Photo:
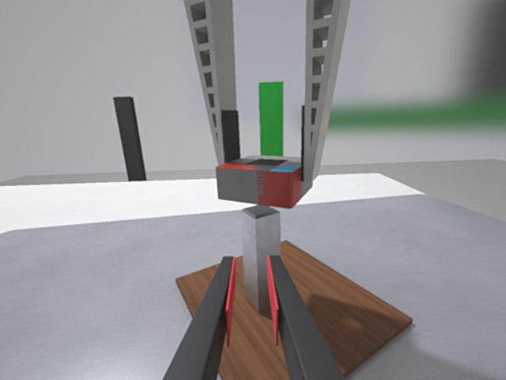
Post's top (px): (259, 209)
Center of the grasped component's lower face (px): (267, 192)
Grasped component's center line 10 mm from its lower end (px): (267, 176)
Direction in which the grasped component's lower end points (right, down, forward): [0.04, 0.96, 0.28]

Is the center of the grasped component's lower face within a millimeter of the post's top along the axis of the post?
No
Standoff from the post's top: 10 mm
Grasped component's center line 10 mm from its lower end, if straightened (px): (267, 176)
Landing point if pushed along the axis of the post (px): (268, 207)

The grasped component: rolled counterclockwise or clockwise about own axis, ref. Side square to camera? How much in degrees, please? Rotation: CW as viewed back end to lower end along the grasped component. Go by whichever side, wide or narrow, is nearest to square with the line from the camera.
24° clockwise

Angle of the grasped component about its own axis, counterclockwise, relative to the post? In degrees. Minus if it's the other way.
32

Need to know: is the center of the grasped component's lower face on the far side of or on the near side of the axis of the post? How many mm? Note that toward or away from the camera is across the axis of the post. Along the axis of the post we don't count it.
3 mm to the far side

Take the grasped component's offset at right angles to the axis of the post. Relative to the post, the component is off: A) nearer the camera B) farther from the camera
B
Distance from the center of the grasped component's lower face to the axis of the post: 6 mm
